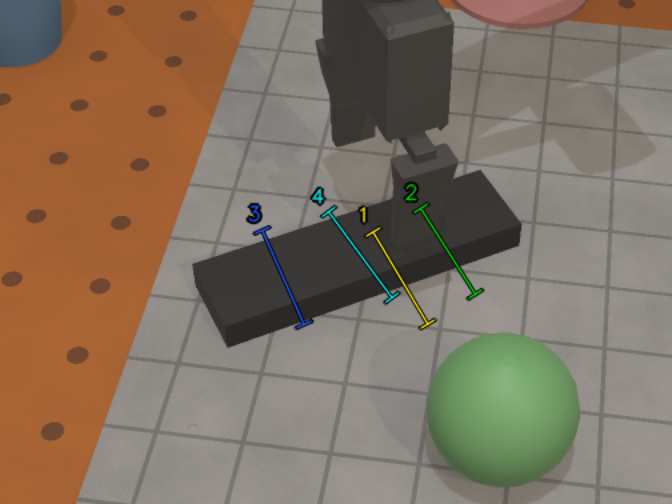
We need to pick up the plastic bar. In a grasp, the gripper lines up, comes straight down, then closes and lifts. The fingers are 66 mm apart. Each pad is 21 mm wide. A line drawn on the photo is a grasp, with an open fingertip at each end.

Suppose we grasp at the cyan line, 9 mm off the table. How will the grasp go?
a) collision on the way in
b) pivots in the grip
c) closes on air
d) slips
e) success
e
